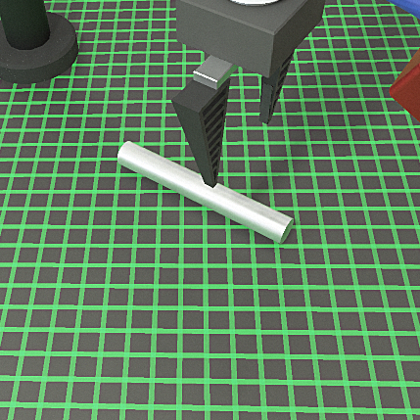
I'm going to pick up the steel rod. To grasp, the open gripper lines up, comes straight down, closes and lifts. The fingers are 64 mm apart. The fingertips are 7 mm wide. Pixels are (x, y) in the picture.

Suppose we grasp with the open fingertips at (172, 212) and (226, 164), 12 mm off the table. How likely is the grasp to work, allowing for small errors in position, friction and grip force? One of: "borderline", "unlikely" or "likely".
borderline
